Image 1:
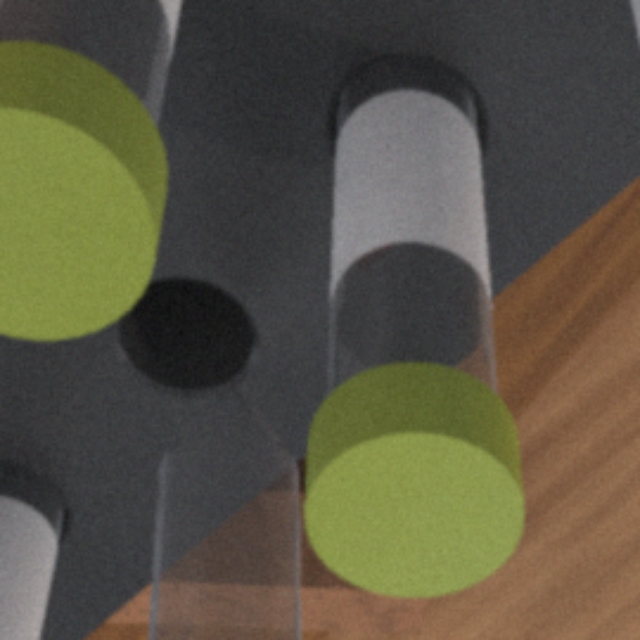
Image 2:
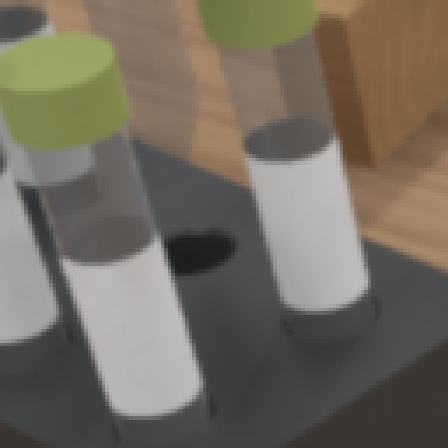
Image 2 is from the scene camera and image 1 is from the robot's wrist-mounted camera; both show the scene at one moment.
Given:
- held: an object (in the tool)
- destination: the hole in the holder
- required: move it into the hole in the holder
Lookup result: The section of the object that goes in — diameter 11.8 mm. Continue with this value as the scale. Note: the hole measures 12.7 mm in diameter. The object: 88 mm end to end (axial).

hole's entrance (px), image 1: (185, 339)
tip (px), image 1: (232, 401)
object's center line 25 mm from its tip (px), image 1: (226, 595)
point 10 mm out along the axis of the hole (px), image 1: (176, 405)
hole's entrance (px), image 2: (190, 251)
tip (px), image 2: (177, 175)
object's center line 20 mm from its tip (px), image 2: (140, 39)
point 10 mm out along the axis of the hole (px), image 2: (172, 188)
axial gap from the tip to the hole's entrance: 9 mm
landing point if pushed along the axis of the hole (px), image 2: (193, 233)
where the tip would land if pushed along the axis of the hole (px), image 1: (238, 340)
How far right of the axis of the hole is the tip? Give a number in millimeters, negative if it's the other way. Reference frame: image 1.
5
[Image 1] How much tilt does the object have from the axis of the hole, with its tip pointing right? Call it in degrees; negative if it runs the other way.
-2
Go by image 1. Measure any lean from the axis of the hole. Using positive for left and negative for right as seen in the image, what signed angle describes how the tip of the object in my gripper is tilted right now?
2°
